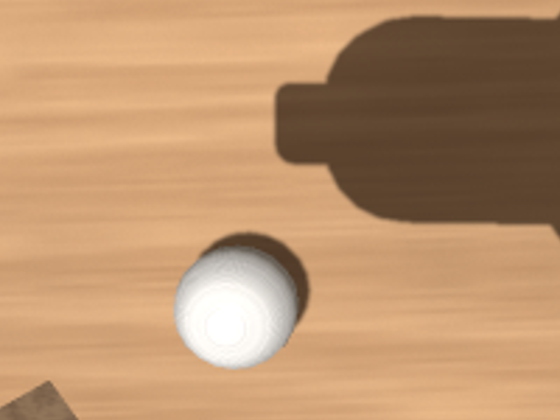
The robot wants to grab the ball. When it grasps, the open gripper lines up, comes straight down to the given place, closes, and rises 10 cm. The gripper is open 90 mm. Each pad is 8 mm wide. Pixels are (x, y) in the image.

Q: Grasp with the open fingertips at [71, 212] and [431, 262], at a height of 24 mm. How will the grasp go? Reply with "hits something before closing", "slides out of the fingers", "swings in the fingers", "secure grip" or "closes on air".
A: closes on air
